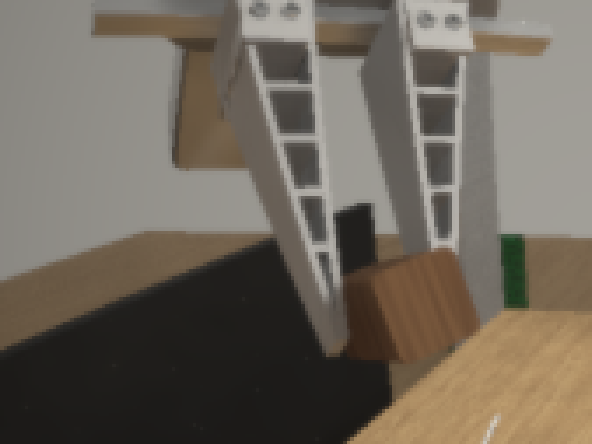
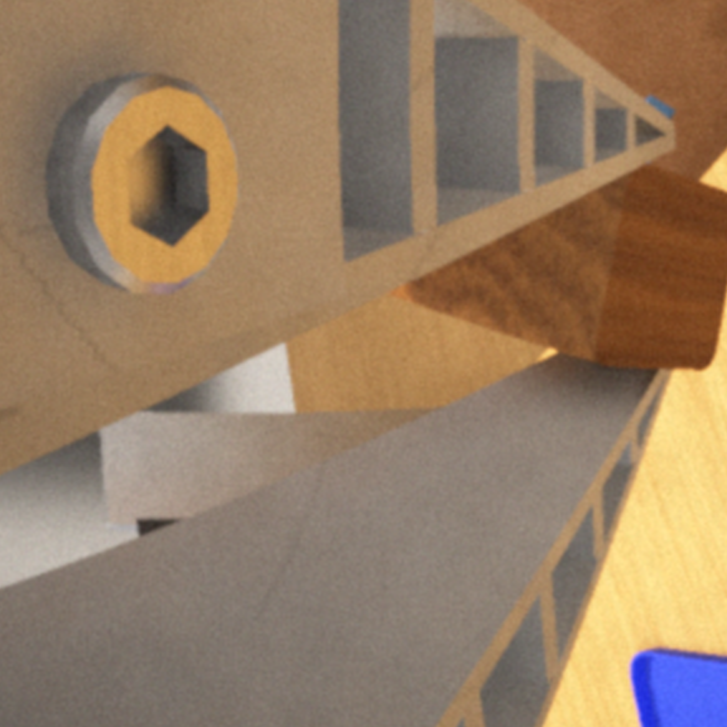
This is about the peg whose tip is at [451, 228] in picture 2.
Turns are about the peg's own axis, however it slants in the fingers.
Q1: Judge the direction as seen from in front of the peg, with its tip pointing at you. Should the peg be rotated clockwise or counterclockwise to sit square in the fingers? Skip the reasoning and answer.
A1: Clockwise
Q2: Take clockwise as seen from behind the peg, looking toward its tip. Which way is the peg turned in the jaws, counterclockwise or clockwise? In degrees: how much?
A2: 18 degrees clockwise
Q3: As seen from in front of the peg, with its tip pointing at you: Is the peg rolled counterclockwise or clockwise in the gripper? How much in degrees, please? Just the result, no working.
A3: 18 degrees counterclockwise
